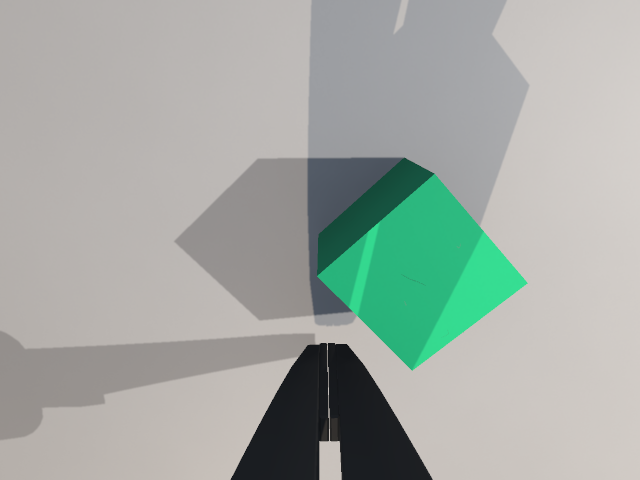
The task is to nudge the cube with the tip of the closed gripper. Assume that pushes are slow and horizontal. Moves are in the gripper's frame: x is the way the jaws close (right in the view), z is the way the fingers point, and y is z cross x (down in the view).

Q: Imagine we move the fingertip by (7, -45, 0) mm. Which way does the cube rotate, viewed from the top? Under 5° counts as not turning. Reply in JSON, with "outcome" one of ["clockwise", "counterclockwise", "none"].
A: {"outcome": "clockwise"}

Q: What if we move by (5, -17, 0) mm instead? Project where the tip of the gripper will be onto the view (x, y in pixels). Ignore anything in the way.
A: (343, 304)
